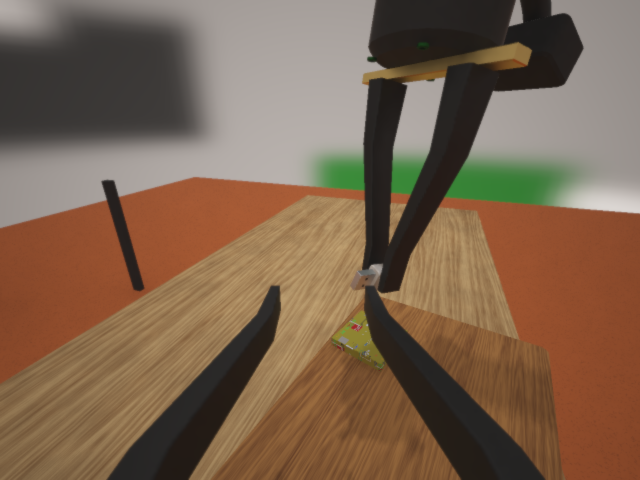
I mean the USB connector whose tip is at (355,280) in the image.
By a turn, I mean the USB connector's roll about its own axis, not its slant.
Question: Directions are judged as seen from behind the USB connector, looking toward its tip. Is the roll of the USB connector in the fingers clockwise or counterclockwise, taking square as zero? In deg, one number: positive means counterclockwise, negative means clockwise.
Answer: 17
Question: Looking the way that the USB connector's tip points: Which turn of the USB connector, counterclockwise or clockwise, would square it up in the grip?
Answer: Clockwise
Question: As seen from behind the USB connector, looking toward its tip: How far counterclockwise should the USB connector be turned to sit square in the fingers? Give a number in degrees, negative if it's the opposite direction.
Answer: -17
